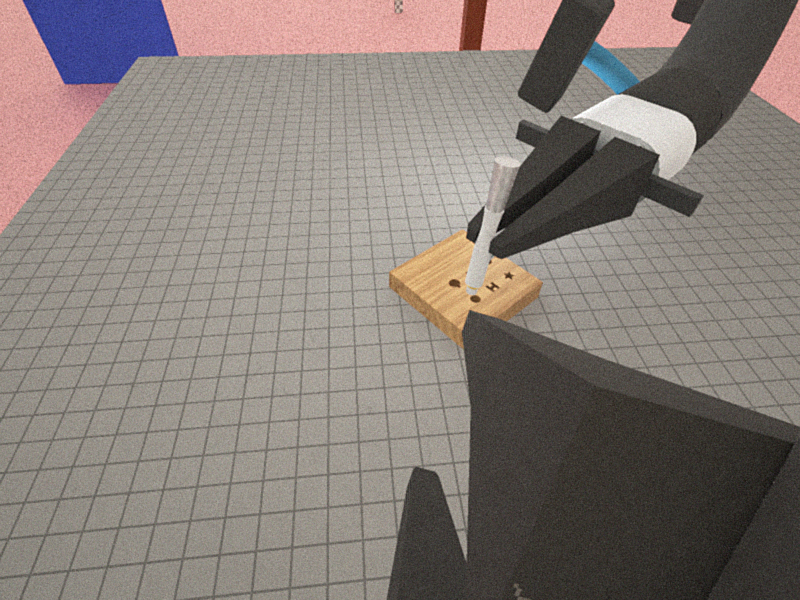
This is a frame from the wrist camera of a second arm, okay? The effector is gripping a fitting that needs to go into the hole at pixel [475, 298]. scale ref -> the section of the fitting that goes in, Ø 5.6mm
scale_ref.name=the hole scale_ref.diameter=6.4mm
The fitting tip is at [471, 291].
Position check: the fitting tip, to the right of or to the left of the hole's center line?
Left
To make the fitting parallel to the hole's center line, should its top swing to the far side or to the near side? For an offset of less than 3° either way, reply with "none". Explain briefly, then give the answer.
Tip at [471, 291]
50 mm back along its center line: [495, 203]
If it were straight, that would be at [486, 210]
The difference has a component of 9.3 px to the far side
At about 1.34 px/mm, that's 9.3 / 1.34 = 6.9 mm
Its top leans asin(6.9 / 50) = 8° that way, so its tip points to the near side
Final answer: Near side
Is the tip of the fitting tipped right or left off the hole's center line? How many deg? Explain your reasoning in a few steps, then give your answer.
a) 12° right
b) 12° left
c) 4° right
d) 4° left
Tip at [471, 291]
50 mm back along its center line: [495, 203]
If it were straight, that would be at [486, 210]
The difference has a component of 8.0 px right
At about 2.34 px/mm, that's 8.0 / 2.34 = 3.4 mm
Its top leans asin(3.4 / 50) = 4° that way, so its tip points left
Final answer: d
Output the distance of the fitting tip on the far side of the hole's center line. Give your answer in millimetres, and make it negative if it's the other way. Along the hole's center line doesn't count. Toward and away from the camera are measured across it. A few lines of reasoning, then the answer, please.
Tip at [471, 291], hole at [475, 298]
Gap along the axis ≈ 30.2 mm
Pushed straight in, it lands at [464, 329]
Its miss has a component of 32.2 px to the near side
Scale that way ≈ 1.29 px/mm
Offset = 32.2 / 1.29 = 25.0 mm
Final answer: -25.0
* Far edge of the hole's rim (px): [476, 295]
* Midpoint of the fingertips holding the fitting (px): [482, 242]
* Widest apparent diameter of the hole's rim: 11 px
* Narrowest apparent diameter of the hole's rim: 8 px
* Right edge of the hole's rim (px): [480, 299]
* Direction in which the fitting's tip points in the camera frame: [-0.12, 0.76, 0.64]
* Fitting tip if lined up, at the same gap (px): [483, 260]
